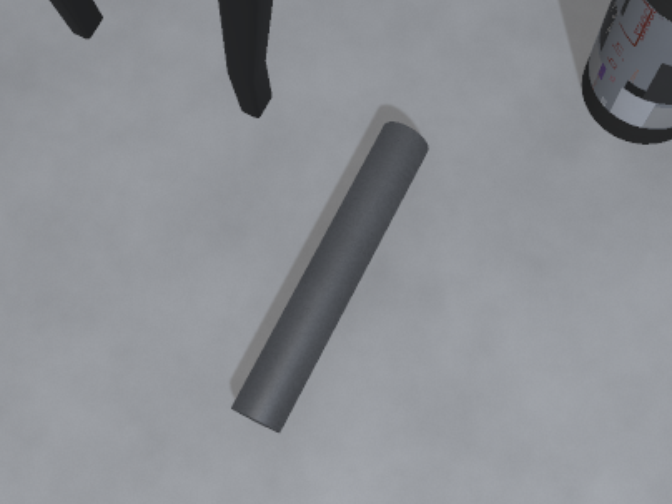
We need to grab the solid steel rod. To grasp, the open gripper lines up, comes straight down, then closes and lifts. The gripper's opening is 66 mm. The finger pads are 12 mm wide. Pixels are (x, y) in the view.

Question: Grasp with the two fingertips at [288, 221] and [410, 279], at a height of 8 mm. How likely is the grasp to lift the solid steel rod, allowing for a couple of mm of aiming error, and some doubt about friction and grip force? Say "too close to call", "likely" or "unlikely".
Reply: likely
